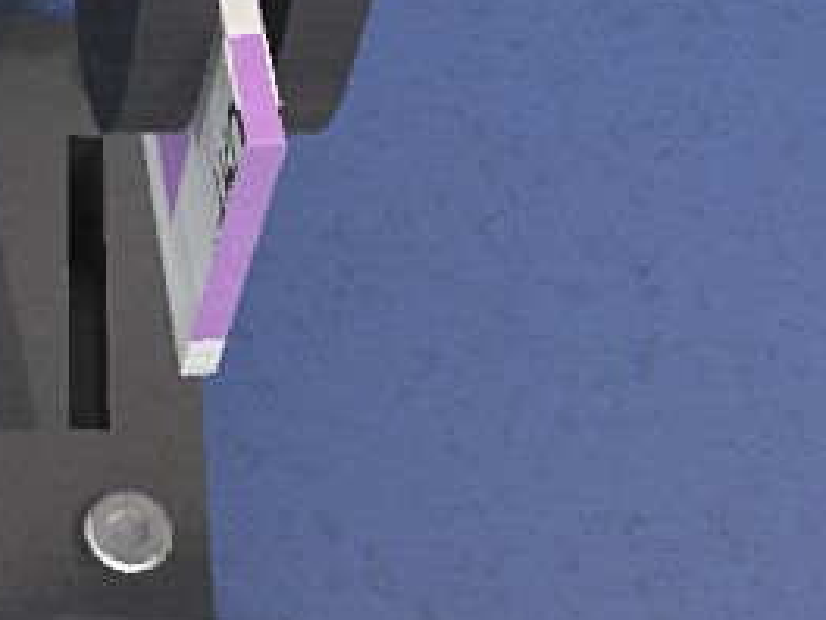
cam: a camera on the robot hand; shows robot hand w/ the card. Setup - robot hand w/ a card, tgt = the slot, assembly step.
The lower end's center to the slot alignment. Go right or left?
Left
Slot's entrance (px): (87, 274)
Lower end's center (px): (168, 200)
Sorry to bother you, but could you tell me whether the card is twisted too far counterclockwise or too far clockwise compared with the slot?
Counterclockwise
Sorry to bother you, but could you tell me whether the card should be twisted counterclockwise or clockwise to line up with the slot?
Clockwise
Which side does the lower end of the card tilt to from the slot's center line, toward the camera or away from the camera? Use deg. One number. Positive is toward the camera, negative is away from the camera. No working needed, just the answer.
-7
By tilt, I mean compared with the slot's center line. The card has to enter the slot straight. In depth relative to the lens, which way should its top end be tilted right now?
Away from the lens
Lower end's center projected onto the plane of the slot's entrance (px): (146, 326)
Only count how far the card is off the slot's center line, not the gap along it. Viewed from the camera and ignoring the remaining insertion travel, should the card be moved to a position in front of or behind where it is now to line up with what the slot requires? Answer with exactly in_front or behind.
behind
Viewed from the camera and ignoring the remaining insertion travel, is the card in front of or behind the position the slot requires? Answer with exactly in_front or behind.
in_front
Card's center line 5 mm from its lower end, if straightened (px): (175, 158)
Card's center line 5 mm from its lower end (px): (175, 166)
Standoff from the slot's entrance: 17.4 mm
